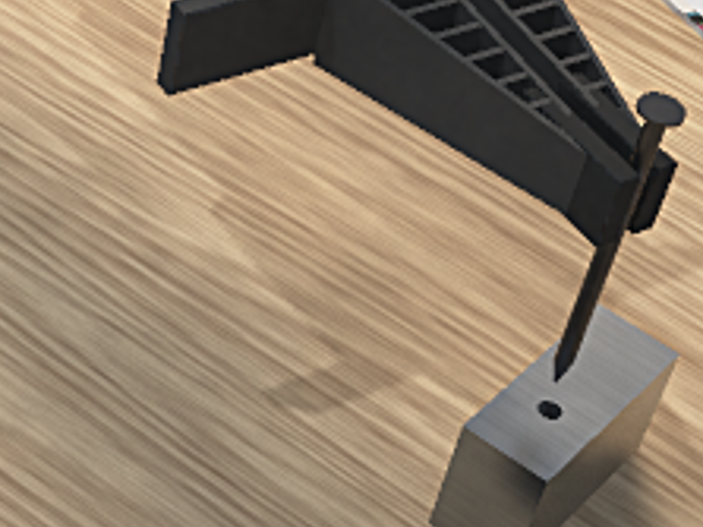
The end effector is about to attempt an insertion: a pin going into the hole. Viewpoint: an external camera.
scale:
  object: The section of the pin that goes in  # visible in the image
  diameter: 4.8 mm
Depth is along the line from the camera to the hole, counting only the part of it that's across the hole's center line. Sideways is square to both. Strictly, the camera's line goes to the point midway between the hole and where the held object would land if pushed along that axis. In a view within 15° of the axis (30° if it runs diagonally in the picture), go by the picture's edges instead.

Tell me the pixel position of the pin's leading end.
[555, 381]
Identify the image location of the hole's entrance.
[549, 410]
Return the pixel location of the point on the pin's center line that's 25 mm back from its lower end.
[586, 302]
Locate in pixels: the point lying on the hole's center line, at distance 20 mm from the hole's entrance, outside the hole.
[573, 349]
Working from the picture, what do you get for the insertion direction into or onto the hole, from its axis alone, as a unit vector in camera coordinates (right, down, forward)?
[-0.16, 0.66, 0.73]
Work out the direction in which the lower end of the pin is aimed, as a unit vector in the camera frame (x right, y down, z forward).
[-0.16, 0.66, 0.73]
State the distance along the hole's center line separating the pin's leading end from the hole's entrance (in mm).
9
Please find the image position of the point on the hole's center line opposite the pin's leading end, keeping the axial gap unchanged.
[560, 383]
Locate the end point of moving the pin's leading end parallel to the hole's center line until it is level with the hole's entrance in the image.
[545, 408]
